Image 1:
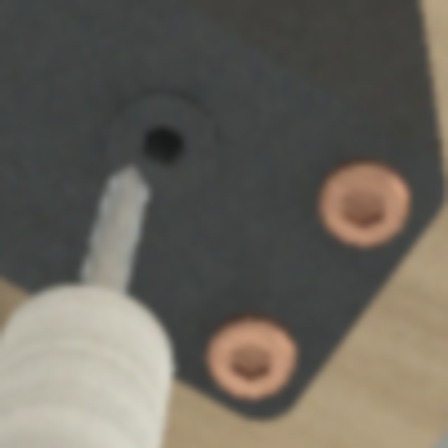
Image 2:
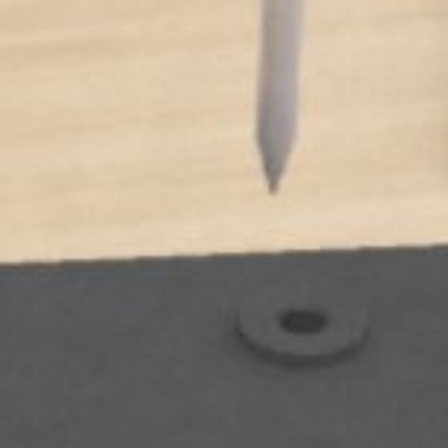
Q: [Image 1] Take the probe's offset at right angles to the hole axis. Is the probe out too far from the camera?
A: No
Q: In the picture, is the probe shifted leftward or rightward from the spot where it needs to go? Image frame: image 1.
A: It's shifted leftward.
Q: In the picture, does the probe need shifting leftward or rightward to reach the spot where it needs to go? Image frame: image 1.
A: It needs shifting rightward.
